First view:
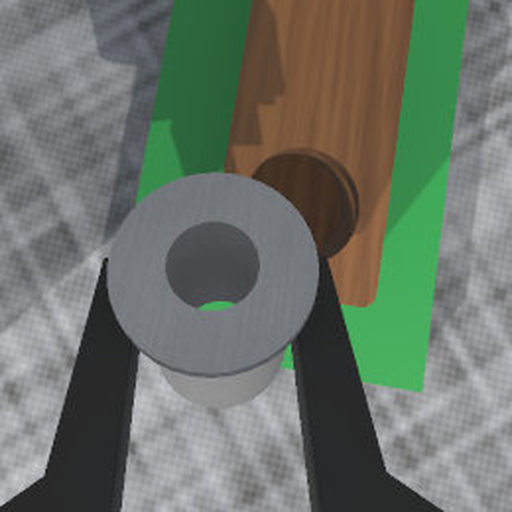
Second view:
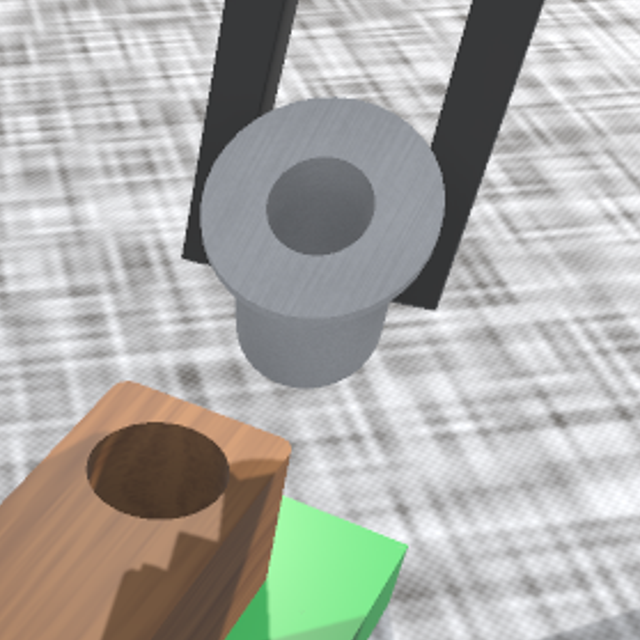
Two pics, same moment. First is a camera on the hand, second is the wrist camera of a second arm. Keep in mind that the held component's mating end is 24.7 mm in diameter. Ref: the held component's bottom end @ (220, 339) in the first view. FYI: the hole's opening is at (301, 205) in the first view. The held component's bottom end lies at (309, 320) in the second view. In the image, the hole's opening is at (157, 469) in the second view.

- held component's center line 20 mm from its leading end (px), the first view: (215, 297)
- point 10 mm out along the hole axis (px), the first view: (306, 206)
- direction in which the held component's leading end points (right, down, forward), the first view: [0.03, 0.64, 0.77]
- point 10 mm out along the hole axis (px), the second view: (160, 423)
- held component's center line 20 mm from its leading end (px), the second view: (315, 256)
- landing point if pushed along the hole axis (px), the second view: (292, 409)
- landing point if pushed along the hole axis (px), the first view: (220, 323)
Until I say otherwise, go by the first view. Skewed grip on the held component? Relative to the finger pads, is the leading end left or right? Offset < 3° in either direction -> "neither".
neither
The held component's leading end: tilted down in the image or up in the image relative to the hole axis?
down
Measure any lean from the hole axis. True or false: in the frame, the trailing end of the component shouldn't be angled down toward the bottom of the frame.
False
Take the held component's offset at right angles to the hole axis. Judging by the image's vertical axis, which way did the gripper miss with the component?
Down
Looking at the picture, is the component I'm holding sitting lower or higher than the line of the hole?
lower
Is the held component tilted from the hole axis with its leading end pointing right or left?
right
